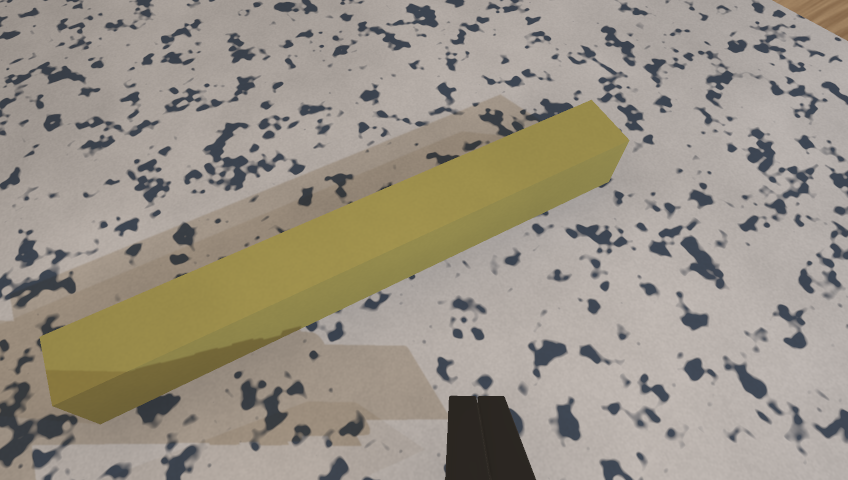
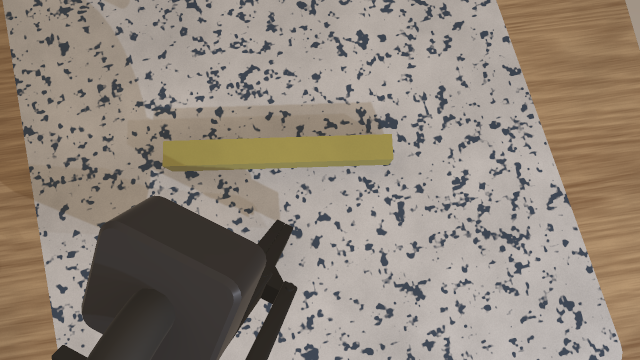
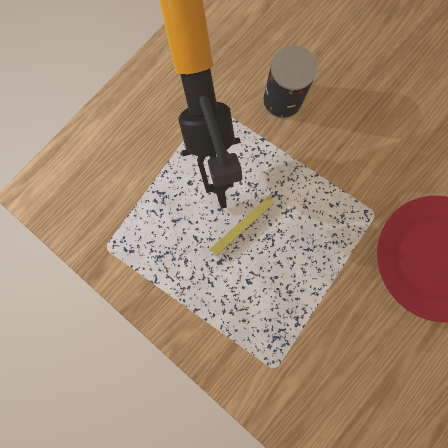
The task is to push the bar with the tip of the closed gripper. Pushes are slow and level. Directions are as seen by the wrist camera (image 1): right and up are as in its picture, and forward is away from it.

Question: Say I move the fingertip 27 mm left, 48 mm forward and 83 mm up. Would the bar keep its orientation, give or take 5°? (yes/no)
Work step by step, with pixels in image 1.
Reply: The push goes from (476, 423) to (368, 80).
In image 1, it goes mostly up.
The center of mass is at (368, 247). Projected to the push's height, it's at (367, 240).
The push's line passes right of the center of mass.
Pushing up, right of the center of mass, turns it counterclockwise.
Answer: no
